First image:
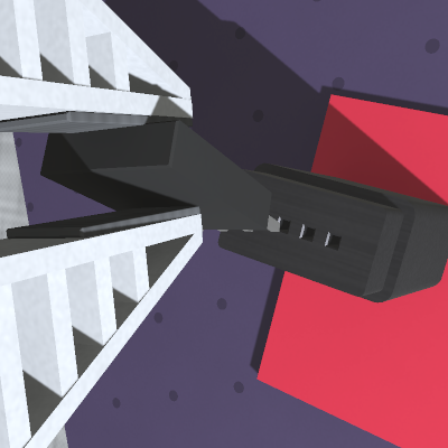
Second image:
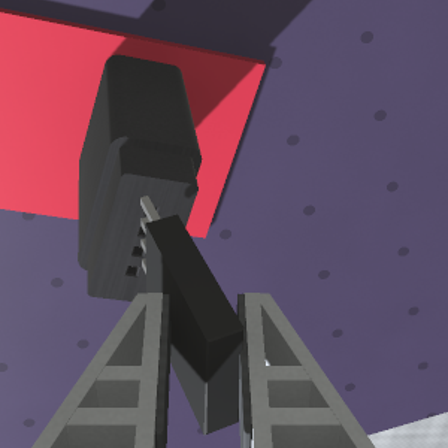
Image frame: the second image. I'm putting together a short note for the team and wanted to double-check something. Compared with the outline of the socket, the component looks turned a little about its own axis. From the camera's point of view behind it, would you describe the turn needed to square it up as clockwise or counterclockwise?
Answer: Clockwise
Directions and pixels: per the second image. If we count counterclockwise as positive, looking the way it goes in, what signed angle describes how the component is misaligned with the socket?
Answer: 16°
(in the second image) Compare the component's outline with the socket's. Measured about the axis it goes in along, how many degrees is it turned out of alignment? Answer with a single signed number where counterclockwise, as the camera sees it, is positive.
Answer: +16 degrees
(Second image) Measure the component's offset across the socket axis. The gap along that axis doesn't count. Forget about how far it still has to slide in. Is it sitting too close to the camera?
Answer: Yes
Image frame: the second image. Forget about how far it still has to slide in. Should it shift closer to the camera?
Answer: No
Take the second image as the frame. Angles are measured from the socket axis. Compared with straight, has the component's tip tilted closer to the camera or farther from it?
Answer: Closer to the camera.
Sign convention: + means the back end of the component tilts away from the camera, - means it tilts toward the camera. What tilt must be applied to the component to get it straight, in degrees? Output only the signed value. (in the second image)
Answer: -4
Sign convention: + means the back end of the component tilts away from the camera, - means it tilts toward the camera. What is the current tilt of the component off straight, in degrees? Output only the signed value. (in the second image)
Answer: +4
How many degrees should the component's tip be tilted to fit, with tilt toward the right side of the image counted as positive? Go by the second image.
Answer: 15°
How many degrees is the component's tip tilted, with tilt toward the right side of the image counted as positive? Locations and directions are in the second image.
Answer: -15°
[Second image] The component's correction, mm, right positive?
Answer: -1 mm
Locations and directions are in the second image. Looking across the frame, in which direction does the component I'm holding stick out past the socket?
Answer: To the right.
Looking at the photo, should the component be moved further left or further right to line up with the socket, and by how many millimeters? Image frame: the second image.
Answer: Further left, 1 mm
